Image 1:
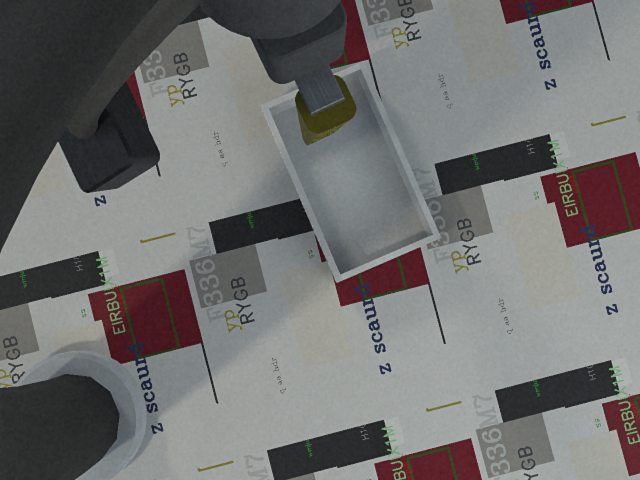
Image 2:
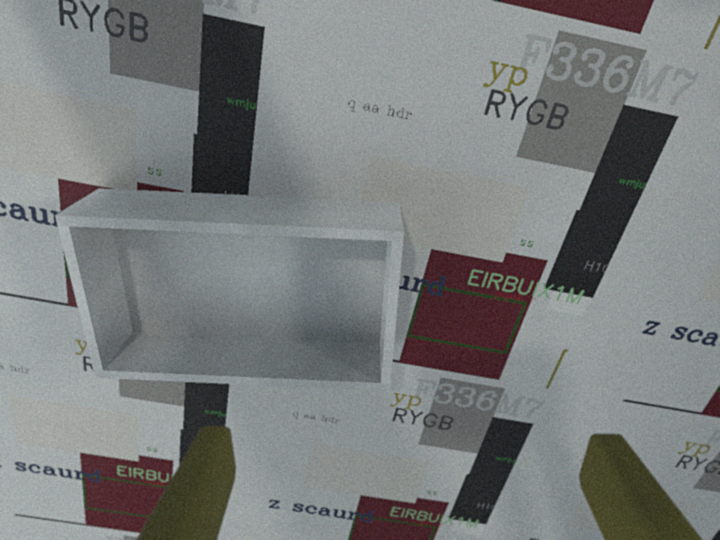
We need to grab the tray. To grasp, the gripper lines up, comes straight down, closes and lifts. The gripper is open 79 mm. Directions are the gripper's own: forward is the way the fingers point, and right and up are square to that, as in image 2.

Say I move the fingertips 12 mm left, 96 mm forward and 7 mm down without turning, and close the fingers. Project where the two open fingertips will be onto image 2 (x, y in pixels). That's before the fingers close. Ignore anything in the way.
[263, 278] and [458, 281]

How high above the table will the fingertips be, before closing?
20 mm

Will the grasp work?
Yes.

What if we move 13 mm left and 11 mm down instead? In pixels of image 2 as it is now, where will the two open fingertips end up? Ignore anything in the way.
[182, 483] and [517, 490]

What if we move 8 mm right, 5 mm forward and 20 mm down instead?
[280, 493] and [593, 499]

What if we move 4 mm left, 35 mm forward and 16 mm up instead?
[245, 309] and [532, 314]

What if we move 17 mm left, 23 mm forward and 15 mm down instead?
[199, 426] and [480, 431]

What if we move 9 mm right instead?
[273, 450] and [625, 457]

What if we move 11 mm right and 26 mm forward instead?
[298, 377] and [588, 382]

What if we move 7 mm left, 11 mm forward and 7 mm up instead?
[211, 392] and [542, 398]

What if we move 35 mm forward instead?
[263, 357] and [537, 361]
